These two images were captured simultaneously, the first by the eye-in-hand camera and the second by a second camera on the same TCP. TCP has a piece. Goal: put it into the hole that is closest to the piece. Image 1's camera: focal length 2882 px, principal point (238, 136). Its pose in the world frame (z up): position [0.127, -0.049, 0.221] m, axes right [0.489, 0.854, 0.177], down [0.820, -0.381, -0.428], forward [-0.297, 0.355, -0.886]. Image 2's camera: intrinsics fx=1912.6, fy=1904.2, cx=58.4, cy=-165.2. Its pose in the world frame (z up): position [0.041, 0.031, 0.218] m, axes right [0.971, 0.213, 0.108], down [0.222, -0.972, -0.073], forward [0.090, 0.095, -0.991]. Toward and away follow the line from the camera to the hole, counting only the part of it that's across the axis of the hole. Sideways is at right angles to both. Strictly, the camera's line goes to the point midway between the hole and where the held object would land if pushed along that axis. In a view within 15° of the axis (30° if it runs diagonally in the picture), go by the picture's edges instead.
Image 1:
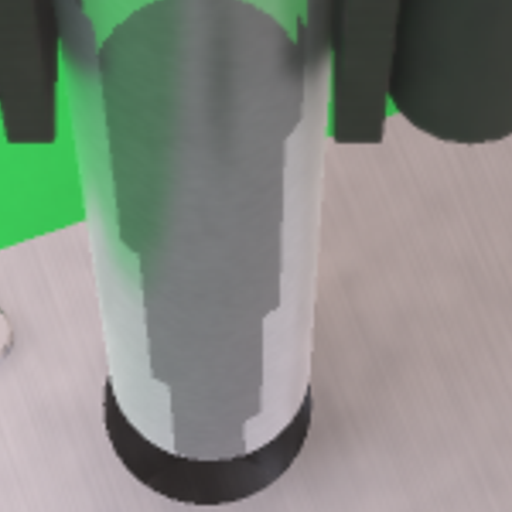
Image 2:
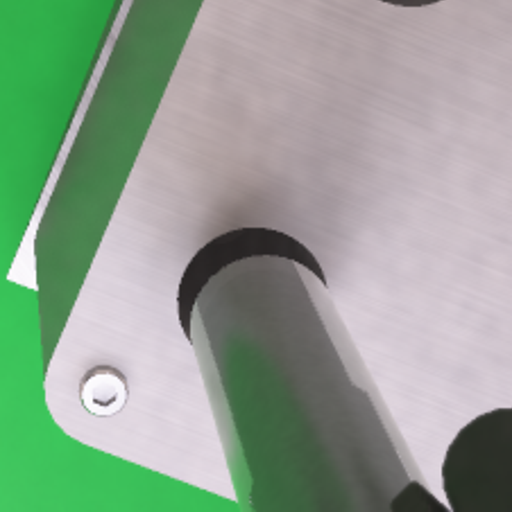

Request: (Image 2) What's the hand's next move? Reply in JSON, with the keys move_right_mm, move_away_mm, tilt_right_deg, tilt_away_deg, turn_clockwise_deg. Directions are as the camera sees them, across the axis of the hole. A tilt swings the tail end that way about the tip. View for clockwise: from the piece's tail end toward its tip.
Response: {"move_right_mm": 0.0, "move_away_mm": 0.5, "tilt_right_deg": 0, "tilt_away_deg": 0, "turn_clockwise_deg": 0}
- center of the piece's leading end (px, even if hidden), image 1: (210, 367)
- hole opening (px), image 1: (207, 403)
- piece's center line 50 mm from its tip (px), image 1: (197, 61)
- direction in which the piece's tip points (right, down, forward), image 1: [0.00, 0.37, 0.93]
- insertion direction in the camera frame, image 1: [0.00, 0.37, 0.93]
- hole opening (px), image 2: (252, 300)
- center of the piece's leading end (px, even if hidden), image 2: (261, 322)
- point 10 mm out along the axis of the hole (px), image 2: (268, 340)
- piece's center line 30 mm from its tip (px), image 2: (321, 472)
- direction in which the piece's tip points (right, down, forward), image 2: [-0.04, -0.11, 0.99]
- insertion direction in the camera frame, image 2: [-0.04, -0.10, 0.99]
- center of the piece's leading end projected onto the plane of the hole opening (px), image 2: (251, 296)
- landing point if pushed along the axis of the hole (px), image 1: (211, 397)
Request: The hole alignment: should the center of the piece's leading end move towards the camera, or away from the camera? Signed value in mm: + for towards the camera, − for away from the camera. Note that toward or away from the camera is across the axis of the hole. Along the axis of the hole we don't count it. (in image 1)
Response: 0
